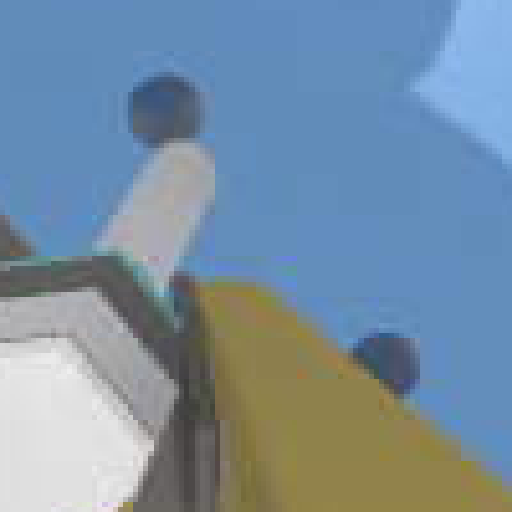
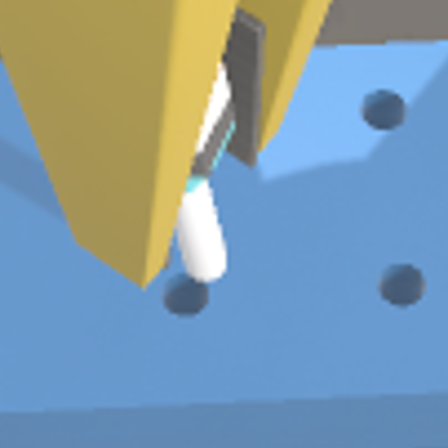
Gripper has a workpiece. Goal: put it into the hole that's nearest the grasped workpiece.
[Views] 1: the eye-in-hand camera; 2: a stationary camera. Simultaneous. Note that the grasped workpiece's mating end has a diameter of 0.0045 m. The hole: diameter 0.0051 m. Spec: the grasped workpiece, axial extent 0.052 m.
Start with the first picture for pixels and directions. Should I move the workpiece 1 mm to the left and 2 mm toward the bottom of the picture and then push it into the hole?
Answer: Not yet. That move goes the wrong way. Swing the workpiece's rear end 11 degrees to the right, pivoting on its leading end. Move the workpiece 1 mm to the left and 2 mm toward the top of the picture. Then push it straight in.
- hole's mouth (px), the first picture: (165, 113)
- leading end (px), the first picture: (181, 175)
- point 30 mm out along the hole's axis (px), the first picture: (187, 232)
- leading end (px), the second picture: (205, 260)
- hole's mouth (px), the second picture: (185, 294)
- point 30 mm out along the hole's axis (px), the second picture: (188, 153)
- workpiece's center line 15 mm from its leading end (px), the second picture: (192, 210)
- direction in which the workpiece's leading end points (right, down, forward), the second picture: [0.11, 0.39, 0.91]
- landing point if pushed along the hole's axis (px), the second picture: (204, 300)
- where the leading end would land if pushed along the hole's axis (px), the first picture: (175, 143)
